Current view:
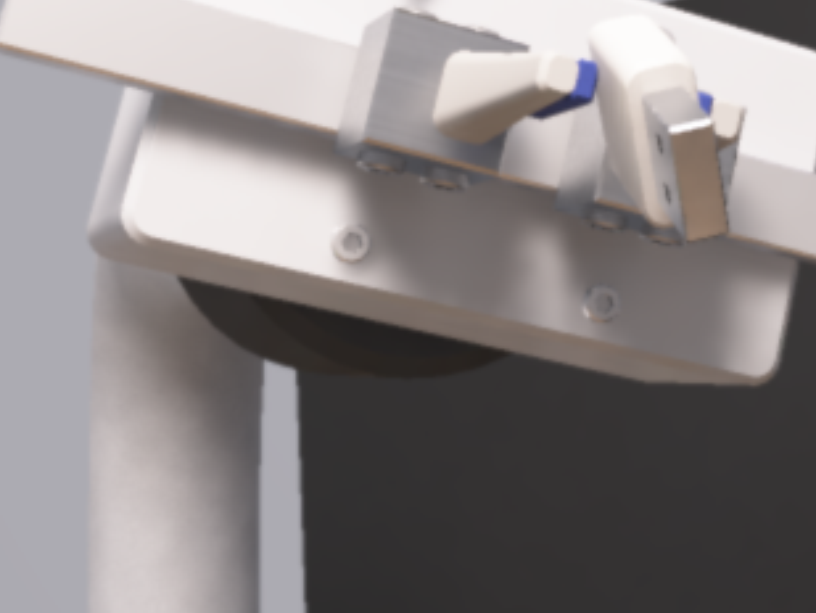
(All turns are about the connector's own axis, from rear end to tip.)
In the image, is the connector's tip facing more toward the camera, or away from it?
toward
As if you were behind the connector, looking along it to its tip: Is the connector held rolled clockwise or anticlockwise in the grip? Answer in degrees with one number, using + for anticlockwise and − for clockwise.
-29
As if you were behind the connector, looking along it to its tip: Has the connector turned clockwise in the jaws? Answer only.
yes
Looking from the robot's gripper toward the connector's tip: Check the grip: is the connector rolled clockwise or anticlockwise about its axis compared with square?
clockwise
